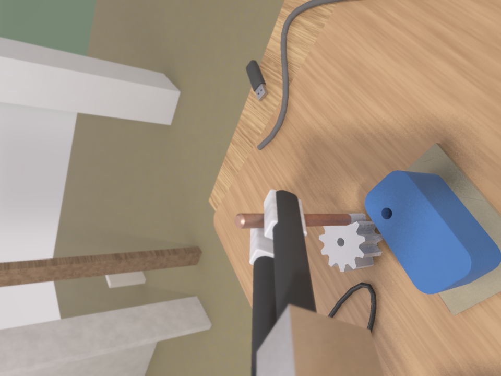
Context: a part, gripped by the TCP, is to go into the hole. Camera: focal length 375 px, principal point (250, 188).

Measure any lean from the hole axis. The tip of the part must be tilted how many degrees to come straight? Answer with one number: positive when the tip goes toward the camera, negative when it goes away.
+3°
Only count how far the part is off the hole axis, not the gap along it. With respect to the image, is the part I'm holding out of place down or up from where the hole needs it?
down
